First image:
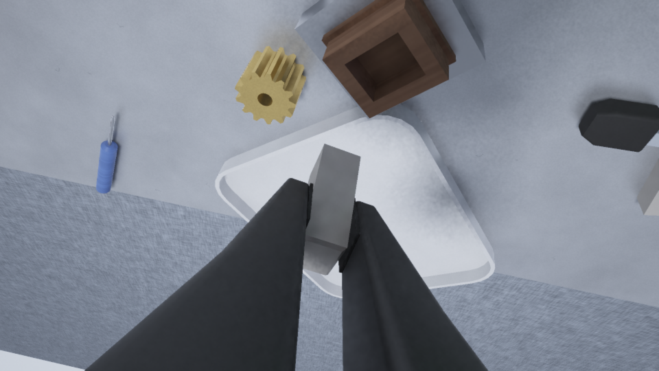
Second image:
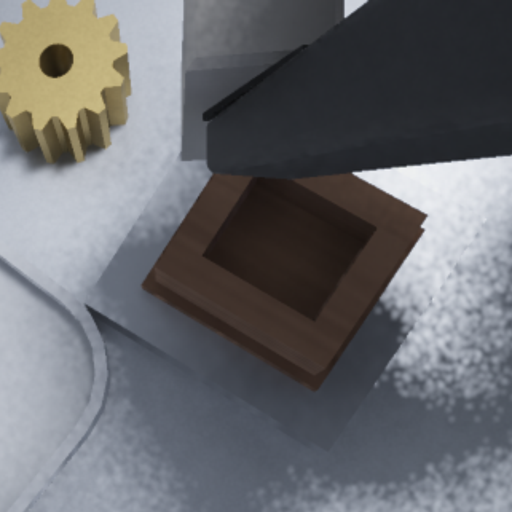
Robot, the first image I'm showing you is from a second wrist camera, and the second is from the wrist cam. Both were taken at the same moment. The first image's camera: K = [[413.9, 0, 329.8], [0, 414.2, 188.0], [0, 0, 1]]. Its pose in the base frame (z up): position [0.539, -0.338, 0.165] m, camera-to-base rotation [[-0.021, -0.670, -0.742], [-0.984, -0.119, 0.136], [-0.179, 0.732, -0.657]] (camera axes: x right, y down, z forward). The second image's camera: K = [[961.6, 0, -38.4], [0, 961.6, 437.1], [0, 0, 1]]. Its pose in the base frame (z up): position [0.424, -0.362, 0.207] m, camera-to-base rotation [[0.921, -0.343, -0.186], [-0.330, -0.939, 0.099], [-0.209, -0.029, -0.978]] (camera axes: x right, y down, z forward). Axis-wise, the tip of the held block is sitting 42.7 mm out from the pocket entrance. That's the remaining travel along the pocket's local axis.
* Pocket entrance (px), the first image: [384, 69]
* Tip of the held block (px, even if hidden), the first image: [334, 164]
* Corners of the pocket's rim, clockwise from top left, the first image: [344, 64], [398, 32], [426, 74], [373, 101]
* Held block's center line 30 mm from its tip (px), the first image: [318, 244]
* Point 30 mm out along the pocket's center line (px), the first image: [375, 121]
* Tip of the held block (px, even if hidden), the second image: [238, 116]
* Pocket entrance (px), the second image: [288, 241]
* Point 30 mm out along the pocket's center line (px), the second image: [313, 194]
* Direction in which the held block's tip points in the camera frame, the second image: [0.21, 0.00, 0.98]
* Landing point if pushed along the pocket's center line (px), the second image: [221, 202]
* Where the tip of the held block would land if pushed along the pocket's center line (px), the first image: [354, 85]
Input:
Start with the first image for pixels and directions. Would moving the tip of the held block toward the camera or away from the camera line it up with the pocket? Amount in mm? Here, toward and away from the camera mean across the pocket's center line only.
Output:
Toward, 9.3 mm
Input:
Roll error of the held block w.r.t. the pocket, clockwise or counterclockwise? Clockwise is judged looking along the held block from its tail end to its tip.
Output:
Counterclockwise
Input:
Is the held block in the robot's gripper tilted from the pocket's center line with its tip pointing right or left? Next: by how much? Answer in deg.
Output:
Left, 2°
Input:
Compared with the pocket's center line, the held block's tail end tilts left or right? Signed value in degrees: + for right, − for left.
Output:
2
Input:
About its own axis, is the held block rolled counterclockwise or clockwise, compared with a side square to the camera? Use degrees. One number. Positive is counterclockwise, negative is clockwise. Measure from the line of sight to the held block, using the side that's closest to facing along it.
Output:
-11
